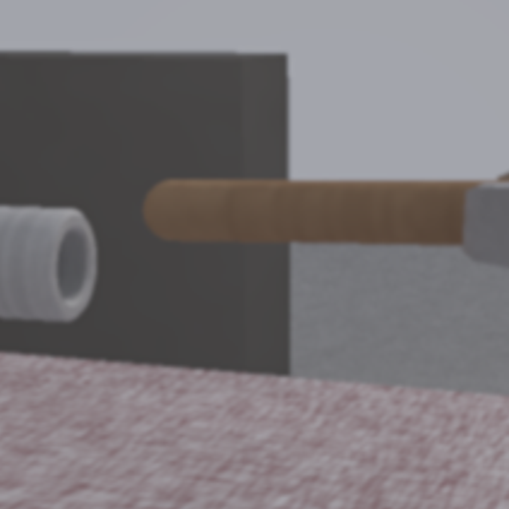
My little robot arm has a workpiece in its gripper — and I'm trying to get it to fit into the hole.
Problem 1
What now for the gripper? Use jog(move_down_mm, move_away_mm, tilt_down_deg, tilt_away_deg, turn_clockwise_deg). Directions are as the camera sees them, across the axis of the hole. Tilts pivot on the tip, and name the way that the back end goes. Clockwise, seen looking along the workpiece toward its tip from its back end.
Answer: jog(4.9, 1.3, 1, 7, 0)
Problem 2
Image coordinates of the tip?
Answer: (147, 209)
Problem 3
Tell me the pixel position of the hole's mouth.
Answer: (74, 265)
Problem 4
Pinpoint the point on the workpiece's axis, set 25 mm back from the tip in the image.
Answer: (439, 213)
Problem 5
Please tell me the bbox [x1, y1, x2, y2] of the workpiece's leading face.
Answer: [140, 196, 154, 223]
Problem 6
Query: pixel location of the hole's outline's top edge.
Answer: (76, 229)
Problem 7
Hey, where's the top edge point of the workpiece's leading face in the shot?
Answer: (148, 196)
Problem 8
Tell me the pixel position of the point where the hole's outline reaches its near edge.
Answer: (58, 265)
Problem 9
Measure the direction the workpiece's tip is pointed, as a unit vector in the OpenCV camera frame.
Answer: [-0.93, -0.02, 0.38]
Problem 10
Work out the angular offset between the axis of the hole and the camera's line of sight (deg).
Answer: 65°
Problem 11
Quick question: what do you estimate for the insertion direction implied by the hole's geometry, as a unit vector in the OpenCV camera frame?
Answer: [-0.96, -0.04, 0.26]
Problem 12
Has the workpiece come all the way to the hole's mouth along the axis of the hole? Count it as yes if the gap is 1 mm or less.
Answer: No
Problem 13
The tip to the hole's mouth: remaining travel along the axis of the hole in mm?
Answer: 6.9 mm
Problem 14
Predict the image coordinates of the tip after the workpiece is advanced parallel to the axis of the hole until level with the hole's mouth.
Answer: (70, 207)
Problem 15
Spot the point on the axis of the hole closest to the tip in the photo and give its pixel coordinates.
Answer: (151, 269)
